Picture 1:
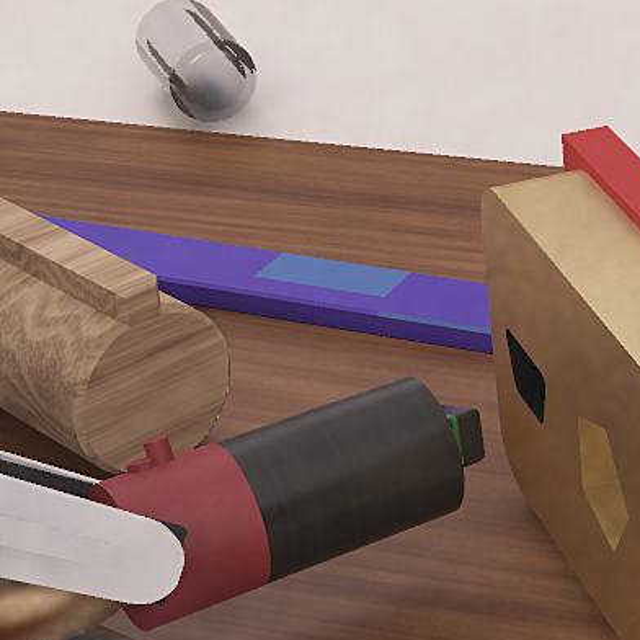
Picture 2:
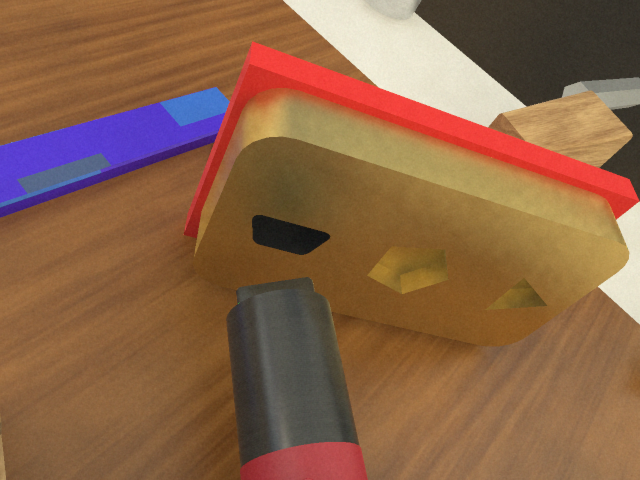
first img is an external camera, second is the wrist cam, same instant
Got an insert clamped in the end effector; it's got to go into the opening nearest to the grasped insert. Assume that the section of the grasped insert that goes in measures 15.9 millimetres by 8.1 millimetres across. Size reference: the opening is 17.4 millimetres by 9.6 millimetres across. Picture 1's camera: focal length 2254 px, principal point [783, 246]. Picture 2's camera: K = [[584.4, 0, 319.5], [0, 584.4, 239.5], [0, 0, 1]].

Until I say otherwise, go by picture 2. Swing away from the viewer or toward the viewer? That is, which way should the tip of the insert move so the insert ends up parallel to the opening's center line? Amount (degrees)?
4 degrees away
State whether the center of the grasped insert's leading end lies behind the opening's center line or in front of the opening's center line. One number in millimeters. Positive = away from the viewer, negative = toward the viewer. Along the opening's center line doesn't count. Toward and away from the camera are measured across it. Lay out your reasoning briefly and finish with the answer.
Picture 2: tip at [275, 291], opening at [286, 237]
Picture 1: tip at [463, 431], opening at [526, 379]
Let g be the gap along the axis, d the offset away from picture 2's camera, and s the offset to the right in picture 2
s ≈ -1.8 mm
In picture 2 it looks 11.5 mm out along the axis: 0.78 g + 0.63 d + 0.01 s = 11.5
In picture 1 it looks 5.2 mm across the axis (down is positive): 0.98 d + 0.21 s = 5.2
Solving: g = 10.2 mm, d = 5.7 mm
So: +5.7
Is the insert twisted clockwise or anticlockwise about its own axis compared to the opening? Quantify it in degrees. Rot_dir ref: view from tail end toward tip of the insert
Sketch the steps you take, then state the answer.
Across its tip, its midline runs from [239, 296] to [309, 285]
Matched to the opening, that would run from [241, 289] to [307, 292]
So it's rolled about 23° anticlockwise
So: 23 degrees anticlockwise
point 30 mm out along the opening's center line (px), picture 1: [323, 428]
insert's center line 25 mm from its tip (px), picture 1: [303, 490]
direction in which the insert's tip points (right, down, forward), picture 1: [0.81, -0.28, 0.52]
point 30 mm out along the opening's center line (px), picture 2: [280, 365]
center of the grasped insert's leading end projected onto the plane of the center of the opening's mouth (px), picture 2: [277, 252]
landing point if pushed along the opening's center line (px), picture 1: [530, 415]
